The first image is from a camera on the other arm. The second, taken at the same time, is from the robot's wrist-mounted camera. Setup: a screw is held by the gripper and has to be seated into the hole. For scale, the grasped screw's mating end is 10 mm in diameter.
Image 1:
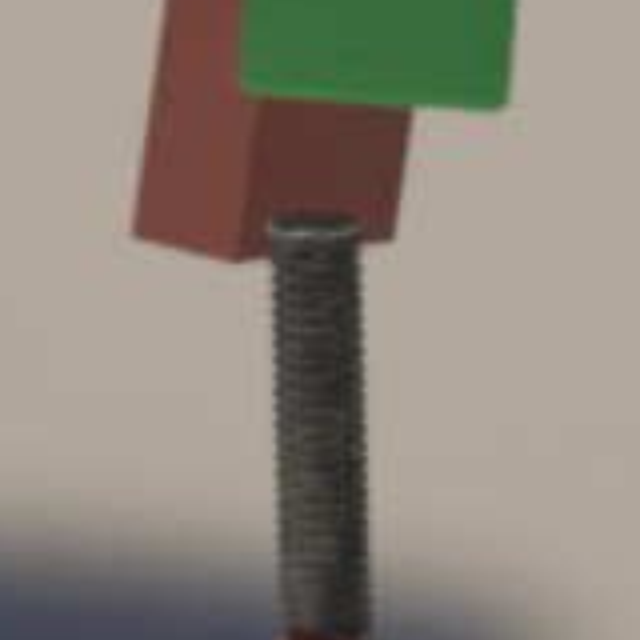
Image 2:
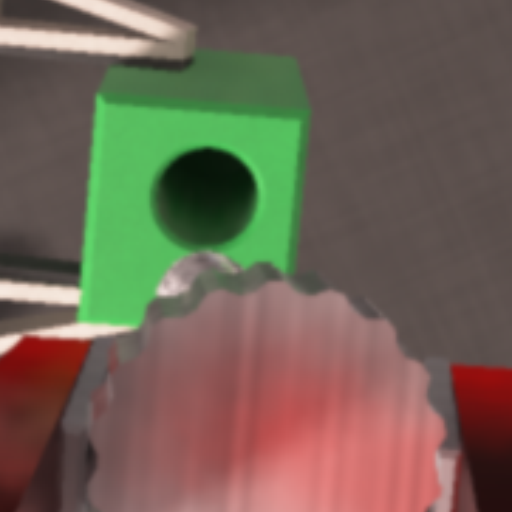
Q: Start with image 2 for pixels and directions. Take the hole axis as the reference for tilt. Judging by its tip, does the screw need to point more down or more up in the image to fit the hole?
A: up

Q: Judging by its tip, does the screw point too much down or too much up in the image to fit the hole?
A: down

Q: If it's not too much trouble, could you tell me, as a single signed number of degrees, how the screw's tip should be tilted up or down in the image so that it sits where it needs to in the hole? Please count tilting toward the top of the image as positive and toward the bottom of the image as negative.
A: +5°

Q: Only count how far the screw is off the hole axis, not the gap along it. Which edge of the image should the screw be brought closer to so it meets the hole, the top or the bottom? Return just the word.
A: top

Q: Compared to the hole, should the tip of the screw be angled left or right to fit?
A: Right.

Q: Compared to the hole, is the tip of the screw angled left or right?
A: Left.
